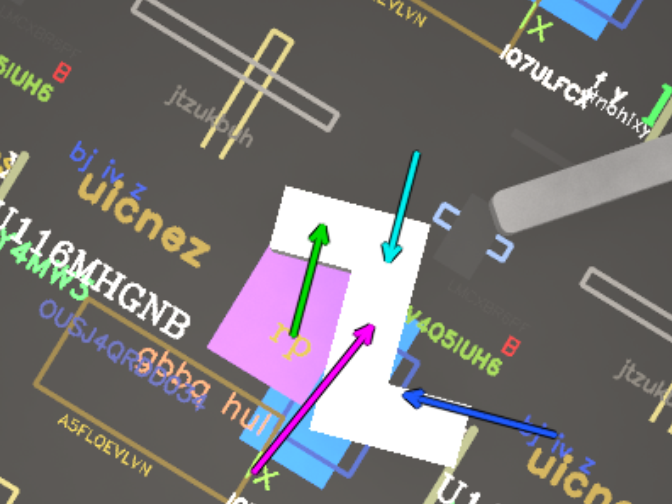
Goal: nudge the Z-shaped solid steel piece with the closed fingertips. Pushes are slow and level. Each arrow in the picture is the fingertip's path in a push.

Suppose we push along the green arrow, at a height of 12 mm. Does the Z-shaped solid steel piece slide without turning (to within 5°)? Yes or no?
No
